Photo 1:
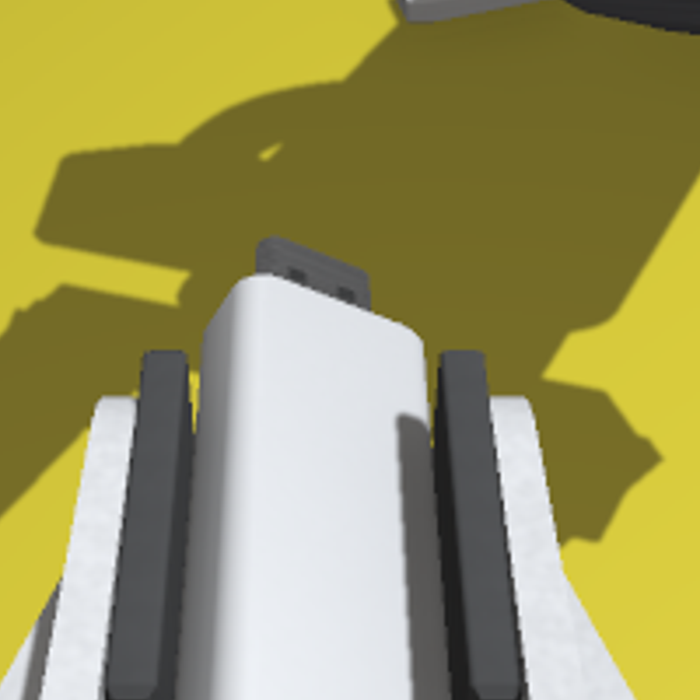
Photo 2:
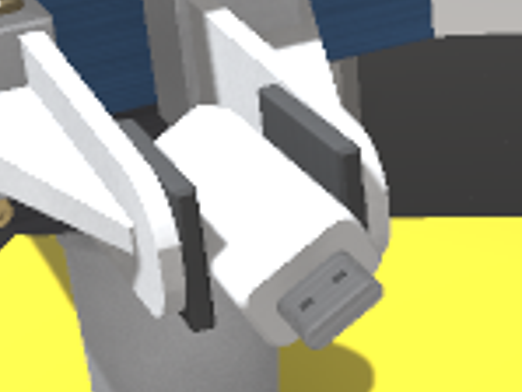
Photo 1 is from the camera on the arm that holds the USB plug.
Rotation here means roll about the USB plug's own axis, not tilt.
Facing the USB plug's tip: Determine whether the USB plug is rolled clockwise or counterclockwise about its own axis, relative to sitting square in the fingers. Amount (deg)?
28° counterclockwise

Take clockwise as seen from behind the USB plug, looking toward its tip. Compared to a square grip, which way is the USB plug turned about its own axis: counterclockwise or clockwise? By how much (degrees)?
28° clockwise

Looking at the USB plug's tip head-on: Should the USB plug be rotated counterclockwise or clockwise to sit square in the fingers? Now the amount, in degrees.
28° clockwise
